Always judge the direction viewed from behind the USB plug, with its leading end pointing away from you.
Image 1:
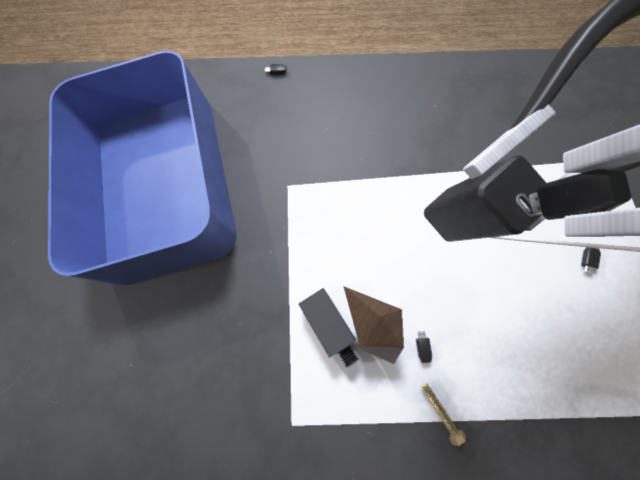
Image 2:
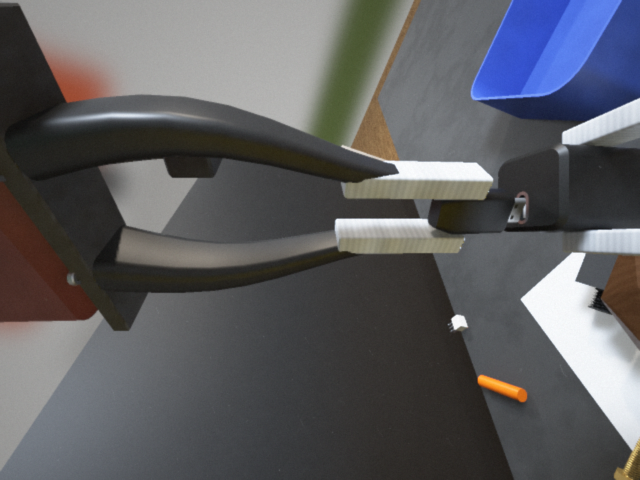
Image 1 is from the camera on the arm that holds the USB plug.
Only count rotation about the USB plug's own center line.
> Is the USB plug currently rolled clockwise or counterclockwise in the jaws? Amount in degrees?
counterclockwise, 13°

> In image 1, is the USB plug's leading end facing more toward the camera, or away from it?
away
